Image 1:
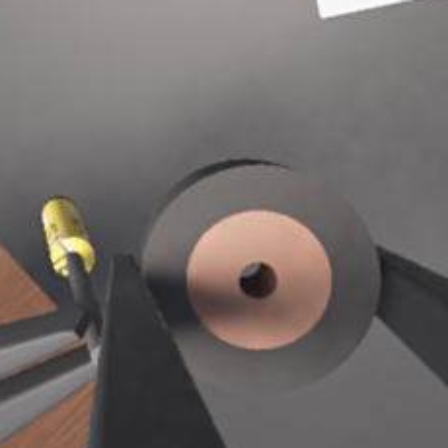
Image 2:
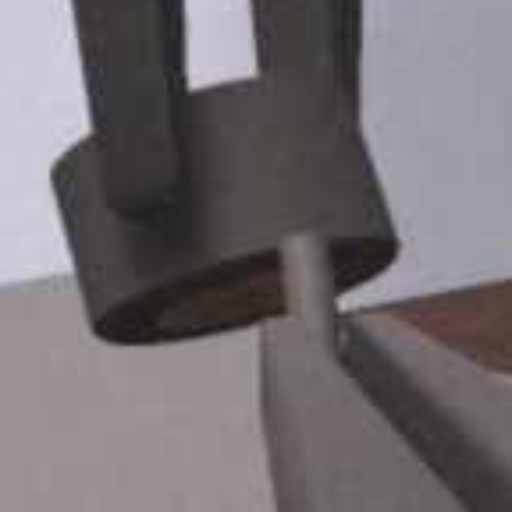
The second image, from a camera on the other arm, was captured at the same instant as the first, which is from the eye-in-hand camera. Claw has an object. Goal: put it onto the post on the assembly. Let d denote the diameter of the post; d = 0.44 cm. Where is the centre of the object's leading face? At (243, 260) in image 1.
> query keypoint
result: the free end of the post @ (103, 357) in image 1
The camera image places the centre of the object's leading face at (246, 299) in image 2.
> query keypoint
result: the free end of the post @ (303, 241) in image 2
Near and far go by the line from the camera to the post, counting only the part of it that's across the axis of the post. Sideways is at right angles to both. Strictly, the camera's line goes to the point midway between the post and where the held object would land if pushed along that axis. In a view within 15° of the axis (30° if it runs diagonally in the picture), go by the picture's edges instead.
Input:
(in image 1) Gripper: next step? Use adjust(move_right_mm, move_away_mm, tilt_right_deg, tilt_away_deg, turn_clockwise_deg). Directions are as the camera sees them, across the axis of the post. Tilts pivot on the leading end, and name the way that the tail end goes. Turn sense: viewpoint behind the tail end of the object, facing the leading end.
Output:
adjust(-28.9, 4.5, 4, 10, 0)
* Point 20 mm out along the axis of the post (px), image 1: (118, 404)
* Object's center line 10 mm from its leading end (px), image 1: (250, 270)
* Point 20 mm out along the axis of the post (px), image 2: (276, 46)
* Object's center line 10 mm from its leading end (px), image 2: (220, 214)
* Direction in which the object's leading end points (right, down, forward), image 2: [0.22, 0.93, -0.29]
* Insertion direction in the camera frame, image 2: [0.04, 0.94, -0.34]
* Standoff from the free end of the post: 3.5 mm
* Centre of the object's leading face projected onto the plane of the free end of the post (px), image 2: (250, 330)
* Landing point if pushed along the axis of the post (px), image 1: (237, 254)
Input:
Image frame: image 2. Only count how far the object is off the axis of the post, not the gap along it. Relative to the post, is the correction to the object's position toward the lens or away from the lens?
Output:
Toward the lens
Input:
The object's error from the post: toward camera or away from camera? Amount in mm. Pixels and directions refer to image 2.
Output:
Away from camera, 28.6 mm.
